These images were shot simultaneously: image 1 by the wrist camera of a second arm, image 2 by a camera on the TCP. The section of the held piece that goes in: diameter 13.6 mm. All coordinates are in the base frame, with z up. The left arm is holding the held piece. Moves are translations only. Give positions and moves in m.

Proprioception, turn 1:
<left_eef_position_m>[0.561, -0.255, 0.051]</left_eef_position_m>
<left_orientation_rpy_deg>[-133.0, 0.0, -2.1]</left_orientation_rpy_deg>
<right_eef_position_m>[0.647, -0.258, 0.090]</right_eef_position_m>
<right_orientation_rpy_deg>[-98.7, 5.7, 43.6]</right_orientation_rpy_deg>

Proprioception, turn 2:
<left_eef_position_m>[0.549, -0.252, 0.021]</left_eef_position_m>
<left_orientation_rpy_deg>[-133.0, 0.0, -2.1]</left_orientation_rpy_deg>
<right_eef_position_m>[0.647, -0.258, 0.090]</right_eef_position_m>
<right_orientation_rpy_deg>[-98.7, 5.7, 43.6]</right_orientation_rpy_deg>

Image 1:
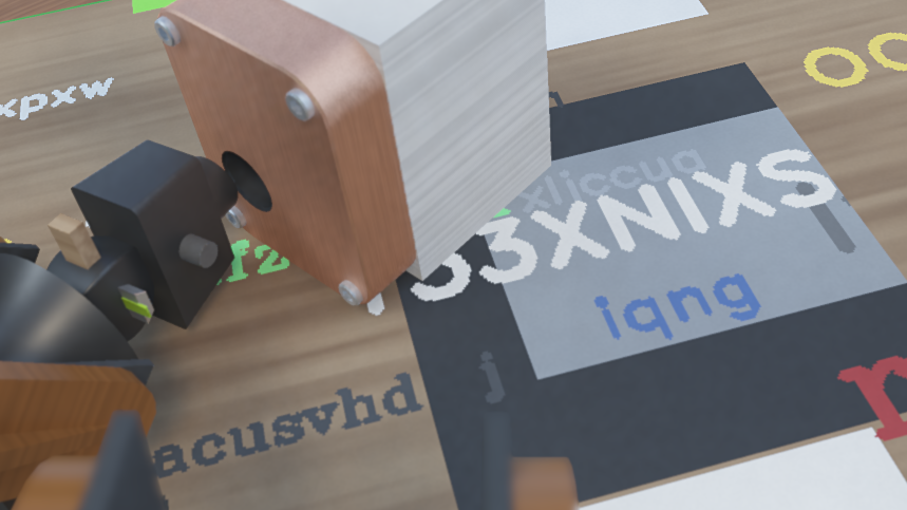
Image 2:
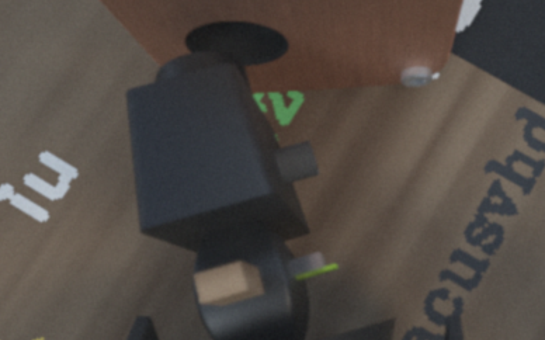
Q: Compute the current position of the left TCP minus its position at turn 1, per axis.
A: [-0.012, 0.003, -0.030]
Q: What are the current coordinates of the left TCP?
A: [0.549, -0.252, 0.021]
